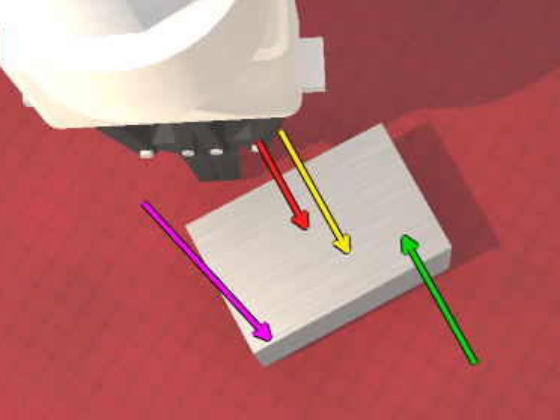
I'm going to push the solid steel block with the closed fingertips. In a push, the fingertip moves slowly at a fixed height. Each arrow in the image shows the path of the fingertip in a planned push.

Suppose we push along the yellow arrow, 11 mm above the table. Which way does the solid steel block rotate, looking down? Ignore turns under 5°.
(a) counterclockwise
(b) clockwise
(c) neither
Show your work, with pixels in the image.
The push goes from [281, 132] to [346, 250].
In the image, it goes mostly down.
The center of mass is at [321, 247]. Projected to the push's height, it's at [322, 252].
The push's line passes right of the center of mass.
Pushing down, right of the center of mass, turns it clockwise.
Answer: b
